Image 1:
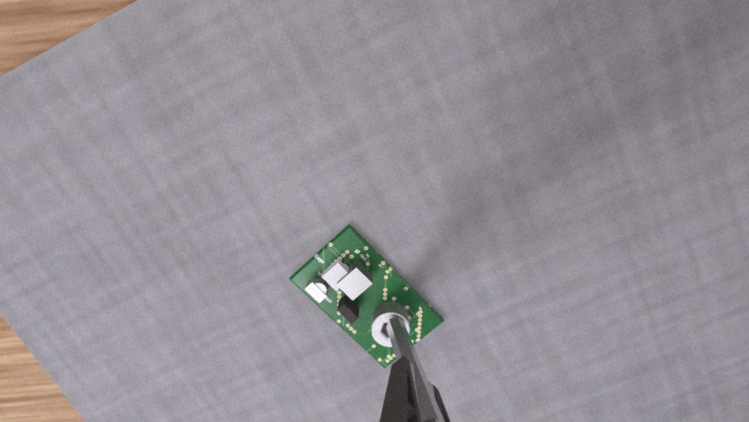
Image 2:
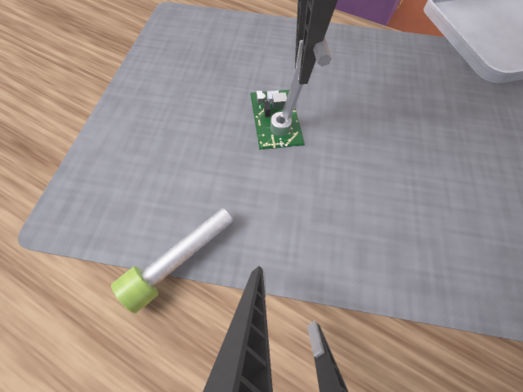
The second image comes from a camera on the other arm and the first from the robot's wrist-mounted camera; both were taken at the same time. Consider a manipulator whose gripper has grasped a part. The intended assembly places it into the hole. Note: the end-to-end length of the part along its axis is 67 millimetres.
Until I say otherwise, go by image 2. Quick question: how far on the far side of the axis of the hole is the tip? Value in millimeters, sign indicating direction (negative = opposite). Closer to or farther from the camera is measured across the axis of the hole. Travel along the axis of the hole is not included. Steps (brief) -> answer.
Image 2: tip at (286, 115), hole at (281, 119)
Image 1: tip at (394, 324), hole at (390, 330)
Let g be the gap along the axis, d the offset away from image 2's camera, and s the offset to the right in image 2
s ≈ 3.1 mm
In image 2 it looks 3.0 mm out along the axis: 0.68 g + 0.73 d - 0.01 s = 3.0
In image 1 it looks -2.1 mm out along the axis: 0.52 g - 0.79 d - 0.34 s = -2.1
Solving: g = 1.8 mm, d = 2.5 mm
Answer: 2.5
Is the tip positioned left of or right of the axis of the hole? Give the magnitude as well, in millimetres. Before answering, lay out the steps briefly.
Tip at (286, 115), hole at (281, 119)
Gap along the axis ≈ 1.7 mm
Pushed straight in, it lands at (286, 117)
Its miss has a component of 4.2 px right
Scale that way ≈ 1.36 px/mm
Offset = 4.2 / 1.36 = 3.1 mm
Answer: 3.1 mm right
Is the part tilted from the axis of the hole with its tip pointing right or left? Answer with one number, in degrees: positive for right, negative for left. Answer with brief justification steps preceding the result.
Tip at (286, 115)
30 mm back along its center line: (297, 82)
If it were straight, that would be at (291, 82)
The difference has a component of 6.6 px right
At about 1.58 px/mm, that's 6.6 / 1.58 = 4.2 mm
Its back end leans asin(4.2 / 30) = 8° that way, so its tip points left
Answer: -8
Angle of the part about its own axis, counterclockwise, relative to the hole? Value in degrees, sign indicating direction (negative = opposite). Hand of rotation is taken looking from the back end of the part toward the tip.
-1
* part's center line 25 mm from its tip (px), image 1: (407, 358)
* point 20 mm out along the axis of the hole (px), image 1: (392, 360)
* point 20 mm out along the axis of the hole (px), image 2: (284, 98)
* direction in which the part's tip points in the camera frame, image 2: [-0.16, 0.44, 0.88]
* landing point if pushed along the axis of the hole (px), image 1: (394, 322)
